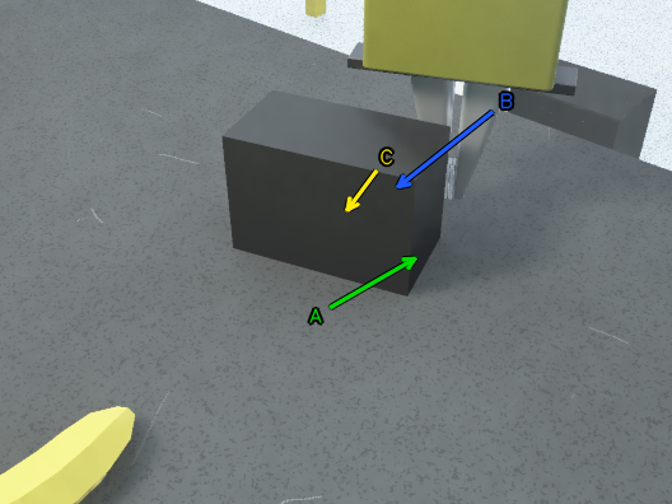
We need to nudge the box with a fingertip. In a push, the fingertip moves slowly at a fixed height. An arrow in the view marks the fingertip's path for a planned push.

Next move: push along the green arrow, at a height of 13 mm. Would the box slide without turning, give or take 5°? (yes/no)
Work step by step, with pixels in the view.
The push goes from (331, 306) to (414, 258).
In the view, it goes mostly right.
The center of mass is at (337, 189). Projected to the push's height, it's at (337, 224).
The push's line passes below the center of mass.
Pushing right, below the center of mass, turns it counterclockwise.
Answer: no
